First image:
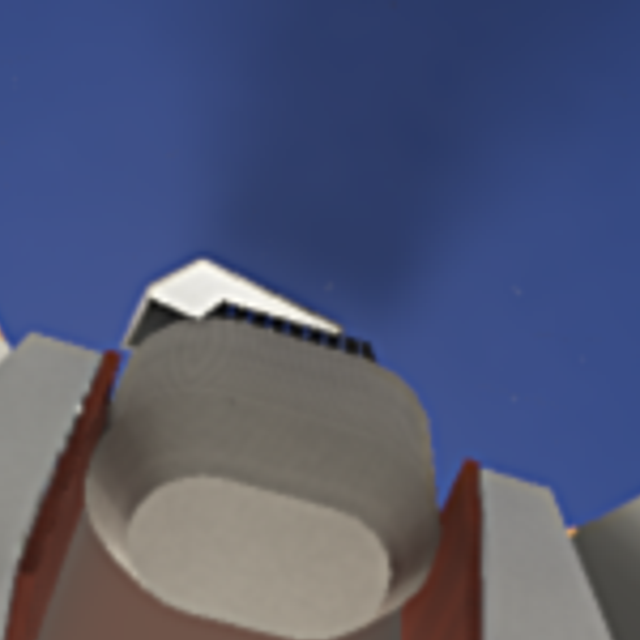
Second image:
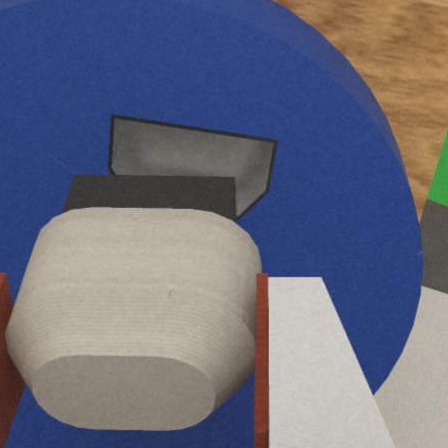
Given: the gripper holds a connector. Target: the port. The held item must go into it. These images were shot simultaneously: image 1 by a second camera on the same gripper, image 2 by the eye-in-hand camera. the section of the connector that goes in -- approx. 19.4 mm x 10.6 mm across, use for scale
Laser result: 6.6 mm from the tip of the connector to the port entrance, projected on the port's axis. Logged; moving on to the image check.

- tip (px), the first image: (279,372)
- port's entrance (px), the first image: (245,343)
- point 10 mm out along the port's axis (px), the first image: (229,400)
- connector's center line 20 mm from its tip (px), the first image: (267,482)
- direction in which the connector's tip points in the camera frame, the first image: [-0.08, -0.51, 0.85]
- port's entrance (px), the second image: (190,171)
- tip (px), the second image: (158,210)
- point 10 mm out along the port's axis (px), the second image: (184,208)
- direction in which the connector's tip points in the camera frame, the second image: [0.02, -0.71, 0.70]
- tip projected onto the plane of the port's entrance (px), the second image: (163,186)
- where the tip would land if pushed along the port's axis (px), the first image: (288,335)

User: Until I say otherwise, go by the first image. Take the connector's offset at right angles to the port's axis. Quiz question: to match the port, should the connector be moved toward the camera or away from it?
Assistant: Away from it

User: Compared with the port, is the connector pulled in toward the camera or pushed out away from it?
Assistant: Pulled in

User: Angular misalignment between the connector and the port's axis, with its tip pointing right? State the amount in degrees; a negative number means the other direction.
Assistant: -2

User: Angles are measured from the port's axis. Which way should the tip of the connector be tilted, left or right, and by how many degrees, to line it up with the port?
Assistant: Right, 2 degrees

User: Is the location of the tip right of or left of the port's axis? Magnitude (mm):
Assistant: 3.7 mm right

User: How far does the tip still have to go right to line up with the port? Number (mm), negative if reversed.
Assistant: -3.7

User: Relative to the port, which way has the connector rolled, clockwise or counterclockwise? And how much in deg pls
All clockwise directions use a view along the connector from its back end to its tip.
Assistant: 9° counterclockwise

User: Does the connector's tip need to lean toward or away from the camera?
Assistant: It needs to lean toward the camera.

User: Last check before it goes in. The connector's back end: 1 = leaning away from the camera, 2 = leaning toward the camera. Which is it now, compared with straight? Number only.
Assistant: 2
